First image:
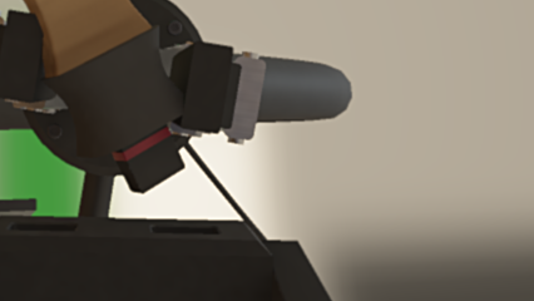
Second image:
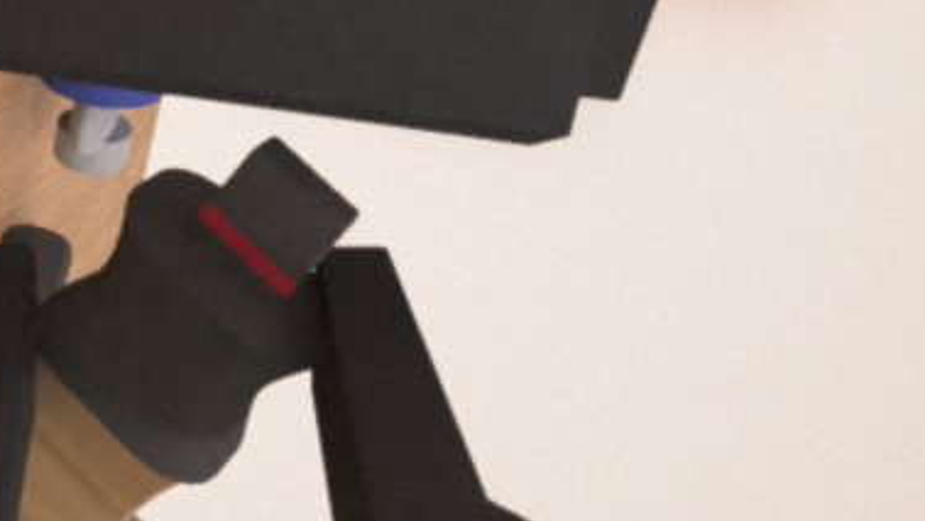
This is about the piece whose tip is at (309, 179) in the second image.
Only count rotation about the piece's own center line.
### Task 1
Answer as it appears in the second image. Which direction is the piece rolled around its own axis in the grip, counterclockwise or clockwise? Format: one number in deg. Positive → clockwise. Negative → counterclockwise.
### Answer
+29
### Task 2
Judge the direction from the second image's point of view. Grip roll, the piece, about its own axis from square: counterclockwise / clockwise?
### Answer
Clockwise
